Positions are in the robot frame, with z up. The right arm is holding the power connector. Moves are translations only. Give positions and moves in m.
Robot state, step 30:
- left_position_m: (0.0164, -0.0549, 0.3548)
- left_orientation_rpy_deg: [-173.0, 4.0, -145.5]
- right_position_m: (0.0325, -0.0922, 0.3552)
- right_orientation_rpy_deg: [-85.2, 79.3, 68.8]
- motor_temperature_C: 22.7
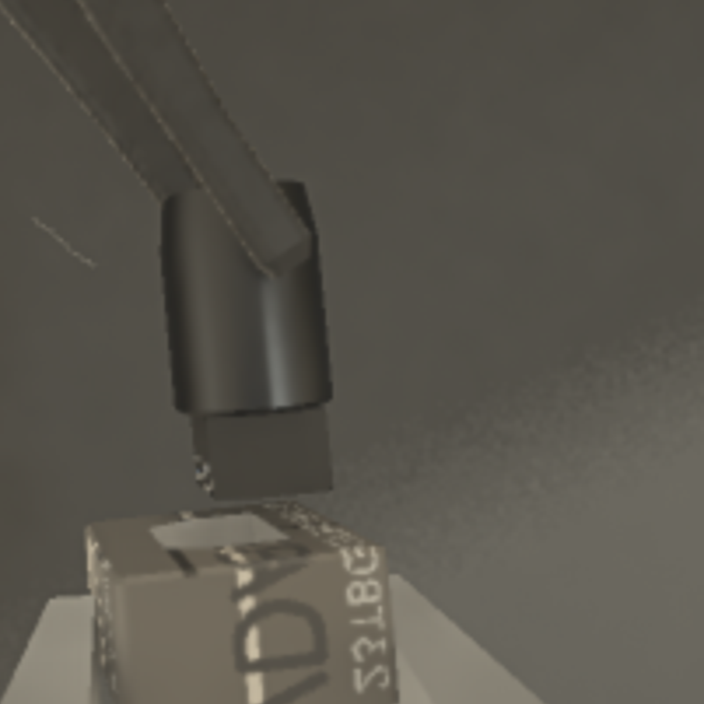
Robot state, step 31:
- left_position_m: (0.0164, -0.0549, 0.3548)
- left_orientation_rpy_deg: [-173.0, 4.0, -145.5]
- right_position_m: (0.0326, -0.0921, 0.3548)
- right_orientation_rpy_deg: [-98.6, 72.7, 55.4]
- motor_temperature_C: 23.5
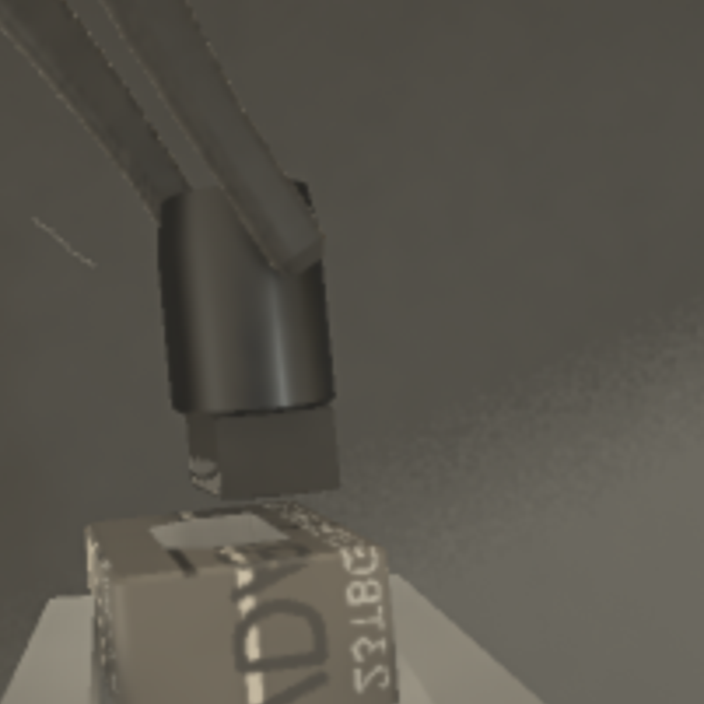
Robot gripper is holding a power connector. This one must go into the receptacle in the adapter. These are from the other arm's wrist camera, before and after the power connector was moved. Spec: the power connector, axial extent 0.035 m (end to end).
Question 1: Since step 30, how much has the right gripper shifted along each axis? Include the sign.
(0.0001, 0.0001, -0.0004)

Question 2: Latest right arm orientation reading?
[-98.6, 72.7, 55.4]
